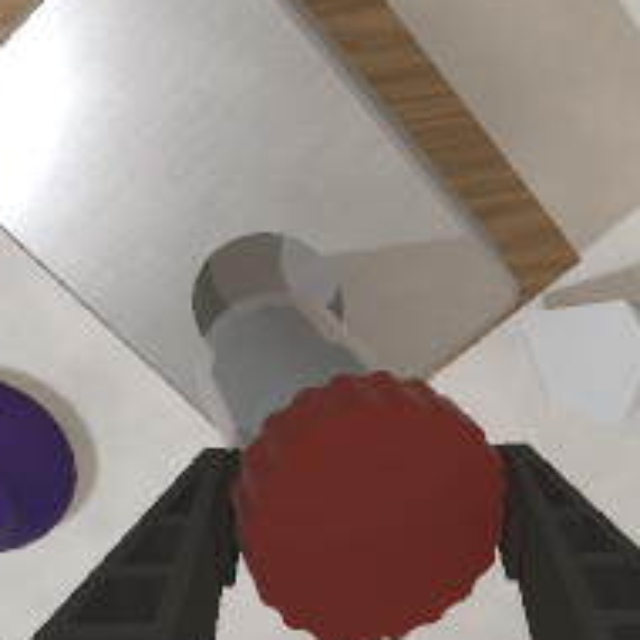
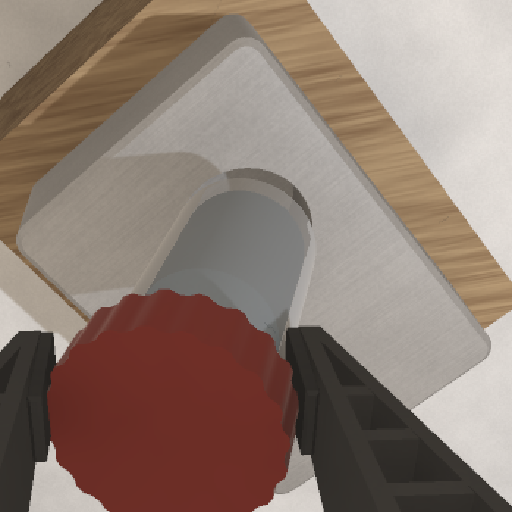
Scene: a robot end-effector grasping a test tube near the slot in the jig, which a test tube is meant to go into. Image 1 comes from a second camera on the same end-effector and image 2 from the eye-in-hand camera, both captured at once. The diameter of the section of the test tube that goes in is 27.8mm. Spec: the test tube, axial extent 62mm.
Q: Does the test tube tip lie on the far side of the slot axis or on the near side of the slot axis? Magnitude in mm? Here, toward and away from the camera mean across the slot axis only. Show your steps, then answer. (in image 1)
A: Image 1: tip at (274, 365), slot at (268, 307)
Image 2: tip at (245, 244), slot at (245, 234)
Let g be the gap along the axis, d the offset away from image 1's camera, and s the offset to the right in image 1
s ≈ 2.9 mm
In image 1 it looks 9.9 mm out along the axis: 0.34 g + 0.94 d - 0.02 s = 9.9
In image 2 it looks 2.0 mm out along the axis: 0.38 g - 0.82 d - 0.43 s = 2.0
Solving: g = 17.6 mm, d = 4.2 mm
Answer: 4.2 mm to the far side
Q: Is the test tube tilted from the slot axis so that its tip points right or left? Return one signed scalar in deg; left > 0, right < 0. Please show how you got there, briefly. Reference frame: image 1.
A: Tip at (274, 365)
50 mm back along its center line: (355, 487)
If it were straight, that would be at (253, 513)
The difference has a component of 96.5 px right
At about 7.47 px/mm, that's 96.5 / 7.47 = 12.9 mm
Its tail end leans asin(12.9 / 50) = 15° that way, so its tip points left
Answer: 15
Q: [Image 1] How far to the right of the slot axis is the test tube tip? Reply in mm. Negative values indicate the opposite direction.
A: 2.9
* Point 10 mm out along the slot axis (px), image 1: (264, 325)
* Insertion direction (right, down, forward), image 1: [-0.06, -0.49, 0.87]
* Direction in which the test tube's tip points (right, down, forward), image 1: [-0.33, -0.42, 0.84]
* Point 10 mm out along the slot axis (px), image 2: (250, 252)
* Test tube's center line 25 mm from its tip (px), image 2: (218, 306)
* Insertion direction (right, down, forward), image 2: [-0.06, -0.49, 0.87]
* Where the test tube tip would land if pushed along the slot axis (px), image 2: (236, 212)
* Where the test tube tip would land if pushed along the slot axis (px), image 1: (280, 330)
